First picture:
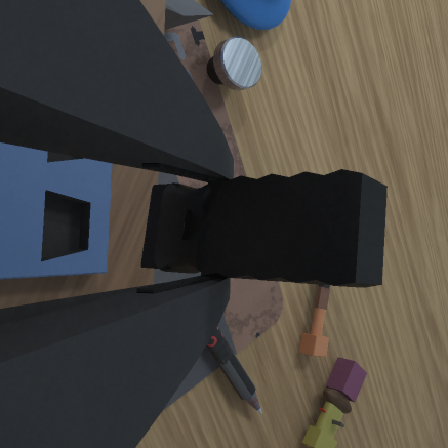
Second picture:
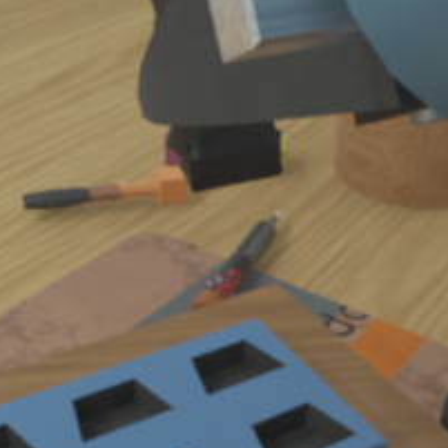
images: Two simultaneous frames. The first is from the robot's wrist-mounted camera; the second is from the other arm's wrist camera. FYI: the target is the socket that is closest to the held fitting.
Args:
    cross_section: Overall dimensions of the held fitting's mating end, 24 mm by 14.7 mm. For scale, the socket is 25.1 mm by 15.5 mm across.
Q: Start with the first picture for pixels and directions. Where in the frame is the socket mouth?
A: (67, 225)

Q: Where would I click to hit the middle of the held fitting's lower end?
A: (165, 228)

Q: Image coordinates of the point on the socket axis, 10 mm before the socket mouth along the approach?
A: (78, 226)

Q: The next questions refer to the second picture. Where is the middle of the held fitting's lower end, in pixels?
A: (225, 176)

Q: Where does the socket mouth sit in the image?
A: (232, 364)

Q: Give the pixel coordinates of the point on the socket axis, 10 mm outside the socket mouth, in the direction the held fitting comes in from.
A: (234, 334)

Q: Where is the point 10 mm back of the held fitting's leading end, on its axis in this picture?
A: (222, 137)

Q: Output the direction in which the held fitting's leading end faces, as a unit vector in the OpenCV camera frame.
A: [0.06, 0.91, 0.40]

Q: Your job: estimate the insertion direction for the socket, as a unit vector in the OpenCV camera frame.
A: [-0.03, 0.85, 0.53]

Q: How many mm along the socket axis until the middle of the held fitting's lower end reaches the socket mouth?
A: 52.8 mm

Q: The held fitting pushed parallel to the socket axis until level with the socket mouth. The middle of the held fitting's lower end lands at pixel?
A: (218, 347)

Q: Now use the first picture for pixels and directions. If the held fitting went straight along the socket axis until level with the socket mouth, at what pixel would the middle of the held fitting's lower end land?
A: (90, 227)

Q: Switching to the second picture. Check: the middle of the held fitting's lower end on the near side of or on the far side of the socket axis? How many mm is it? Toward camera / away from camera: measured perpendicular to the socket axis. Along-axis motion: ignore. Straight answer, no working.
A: Far side, 7.0 mm

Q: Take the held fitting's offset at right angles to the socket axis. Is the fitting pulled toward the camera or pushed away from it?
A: pushed

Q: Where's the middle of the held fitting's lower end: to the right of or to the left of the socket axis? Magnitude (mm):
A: Left, 4.1 mm

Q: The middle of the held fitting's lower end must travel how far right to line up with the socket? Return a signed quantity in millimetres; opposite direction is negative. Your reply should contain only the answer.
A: 4.1

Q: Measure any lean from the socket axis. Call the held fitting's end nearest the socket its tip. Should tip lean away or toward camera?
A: away

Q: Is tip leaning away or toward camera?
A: toward

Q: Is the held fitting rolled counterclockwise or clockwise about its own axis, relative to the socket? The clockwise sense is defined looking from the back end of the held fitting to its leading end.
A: Clockwise

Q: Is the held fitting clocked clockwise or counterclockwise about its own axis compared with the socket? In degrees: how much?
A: Clockwise, 7°

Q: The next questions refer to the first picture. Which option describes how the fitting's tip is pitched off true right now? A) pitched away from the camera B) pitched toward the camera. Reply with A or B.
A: B

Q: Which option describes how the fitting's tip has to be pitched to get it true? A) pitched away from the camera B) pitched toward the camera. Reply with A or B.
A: A

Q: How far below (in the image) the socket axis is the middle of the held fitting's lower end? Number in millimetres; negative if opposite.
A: 0.4
